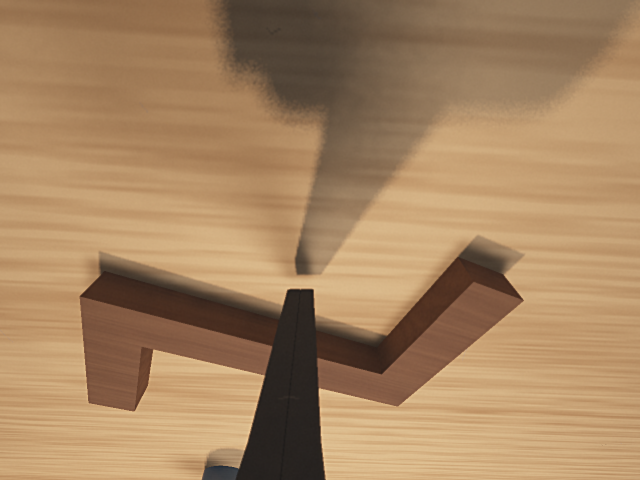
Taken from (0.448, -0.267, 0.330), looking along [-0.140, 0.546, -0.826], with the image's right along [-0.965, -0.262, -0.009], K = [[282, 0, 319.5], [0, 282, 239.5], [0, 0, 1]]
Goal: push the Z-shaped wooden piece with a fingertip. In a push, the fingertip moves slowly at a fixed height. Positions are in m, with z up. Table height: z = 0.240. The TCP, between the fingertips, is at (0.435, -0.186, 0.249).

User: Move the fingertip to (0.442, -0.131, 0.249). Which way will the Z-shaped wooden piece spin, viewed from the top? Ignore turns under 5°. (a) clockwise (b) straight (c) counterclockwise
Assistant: b

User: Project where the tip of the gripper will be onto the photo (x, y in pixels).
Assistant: (263, 366)

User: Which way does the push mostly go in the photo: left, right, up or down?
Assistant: down

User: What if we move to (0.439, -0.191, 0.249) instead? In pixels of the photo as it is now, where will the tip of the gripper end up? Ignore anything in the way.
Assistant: (294, 282)
